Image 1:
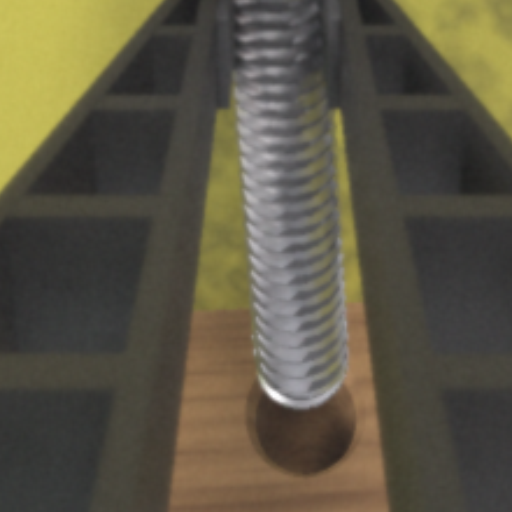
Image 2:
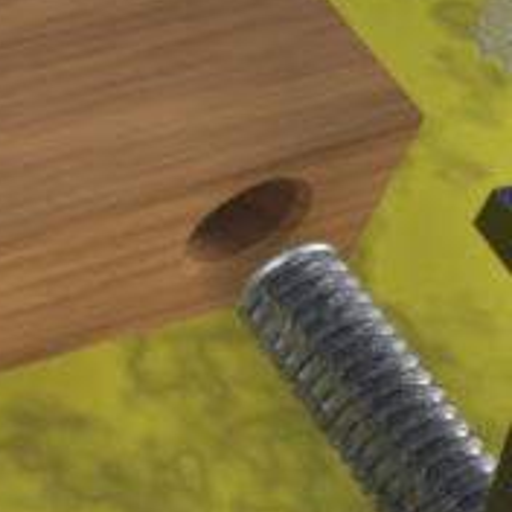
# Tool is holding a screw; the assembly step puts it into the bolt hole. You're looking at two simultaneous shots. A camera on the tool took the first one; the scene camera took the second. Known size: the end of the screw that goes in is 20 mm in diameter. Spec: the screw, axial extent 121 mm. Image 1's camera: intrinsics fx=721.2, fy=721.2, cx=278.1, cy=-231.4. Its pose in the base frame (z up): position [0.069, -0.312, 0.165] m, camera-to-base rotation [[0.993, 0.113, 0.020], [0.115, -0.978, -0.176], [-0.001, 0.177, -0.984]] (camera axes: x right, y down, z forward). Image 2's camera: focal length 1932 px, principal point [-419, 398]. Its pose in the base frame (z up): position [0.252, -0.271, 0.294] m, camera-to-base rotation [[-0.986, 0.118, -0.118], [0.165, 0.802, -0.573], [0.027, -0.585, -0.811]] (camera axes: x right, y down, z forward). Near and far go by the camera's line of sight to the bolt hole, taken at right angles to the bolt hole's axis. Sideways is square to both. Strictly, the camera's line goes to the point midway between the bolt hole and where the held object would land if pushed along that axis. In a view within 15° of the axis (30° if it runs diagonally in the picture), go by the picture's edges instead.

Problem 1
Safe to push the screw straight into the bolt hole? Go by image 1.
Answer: Yes. It's lined up and straight, so guide it straight in.
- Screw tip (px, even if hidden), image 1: [301, 362]
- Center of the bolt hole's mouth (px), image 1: [305, 408]
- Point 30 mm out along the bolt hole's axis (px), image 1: [296, 287]
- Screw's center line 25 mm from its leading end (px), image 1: [294, 259]
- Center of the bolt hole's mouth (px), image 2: [246, 228]
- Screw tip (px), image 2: [283, 278]
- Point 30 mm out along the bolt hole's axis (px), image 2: [339, 357]
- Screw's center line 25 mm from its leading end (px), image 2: [364, 388]
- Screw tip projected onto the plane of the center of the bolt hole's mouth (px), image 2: [247, 227]
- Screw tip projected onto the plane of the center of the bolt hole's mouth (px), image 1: [305, 410]
